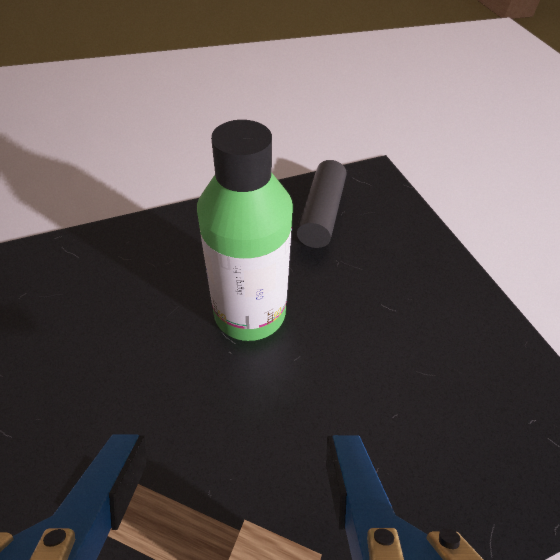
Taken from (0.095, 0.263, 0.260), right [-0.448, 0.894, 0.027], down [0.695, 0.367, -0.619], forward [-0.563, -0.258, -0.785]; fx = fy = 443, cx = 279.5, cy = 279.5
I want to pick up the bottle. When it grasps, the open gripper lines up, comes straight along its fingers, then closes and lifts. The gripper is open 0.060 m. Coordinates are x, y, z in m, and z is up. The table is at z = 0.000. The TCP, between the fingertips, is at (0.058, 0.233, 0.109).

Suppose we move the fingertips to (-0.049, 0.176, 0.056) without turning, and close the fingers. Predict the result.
It's held firmly, and lifts cleanly.
